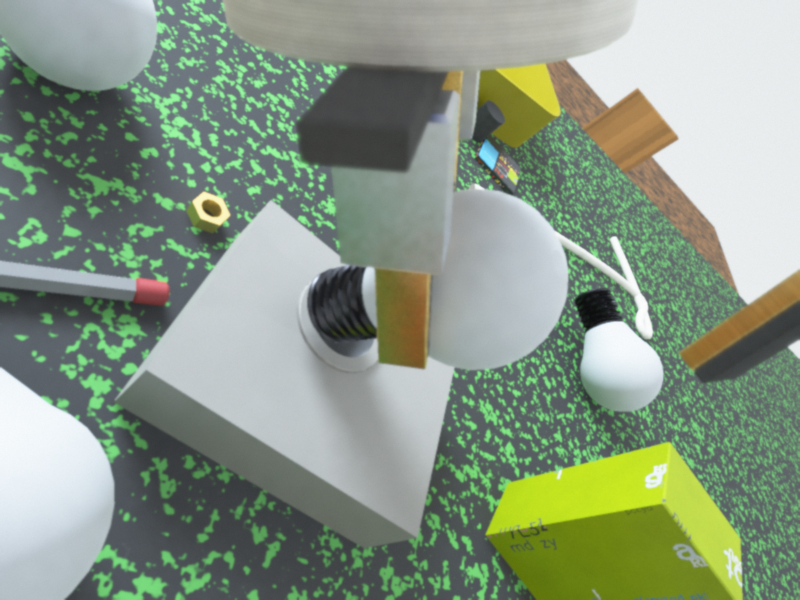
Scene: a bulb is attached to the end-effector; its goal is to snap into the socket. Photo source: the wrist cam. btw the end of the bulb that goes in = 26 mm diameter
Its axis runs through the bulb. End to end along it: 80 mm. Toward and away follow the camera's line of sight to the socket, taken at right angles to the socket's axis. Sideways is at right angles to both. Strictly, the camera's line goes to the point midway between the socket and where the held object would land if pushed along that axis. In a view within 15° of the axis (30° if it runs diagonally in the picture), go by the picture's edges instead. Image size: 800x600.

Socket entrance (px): (345, 321)
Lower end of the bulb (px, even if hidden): (333, 306)
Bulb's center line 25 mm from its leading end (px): (389, 296)
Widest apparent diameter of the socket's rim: 76 px
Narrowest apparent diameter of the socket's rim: 55 px
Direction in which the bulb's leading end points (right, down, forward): [-0.77, 0.14, 0.63]
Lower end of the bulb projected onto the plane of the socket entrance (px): (321, 315)
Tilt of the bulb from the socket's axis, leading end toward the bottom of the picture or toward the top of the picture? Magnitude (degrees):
17.5° up
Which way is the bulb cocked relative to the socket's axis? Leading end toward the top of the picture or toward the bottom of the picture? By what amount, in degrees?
17.5° up
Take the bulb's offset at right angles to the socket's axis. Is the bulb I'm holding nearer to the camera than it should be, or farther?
It's nearer than it should be.
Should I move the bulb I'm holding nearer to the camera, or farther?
I should move it farther.
